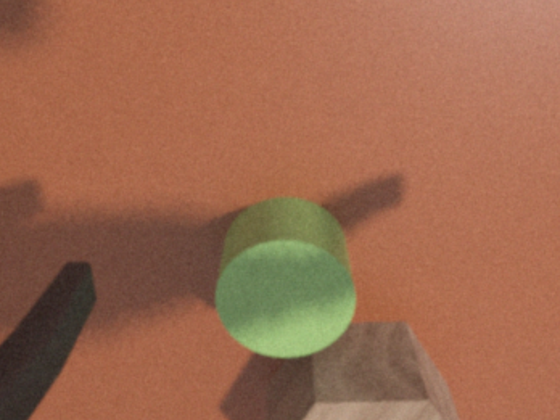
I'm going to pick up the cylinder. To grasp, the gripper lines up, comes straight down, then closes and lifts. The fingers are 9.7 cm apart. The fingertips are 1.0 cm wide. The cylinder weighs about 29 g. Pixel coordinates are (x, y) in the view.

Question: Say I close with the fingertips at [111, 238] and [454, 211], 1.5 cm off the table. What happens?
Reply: It slips out as the fingers close.
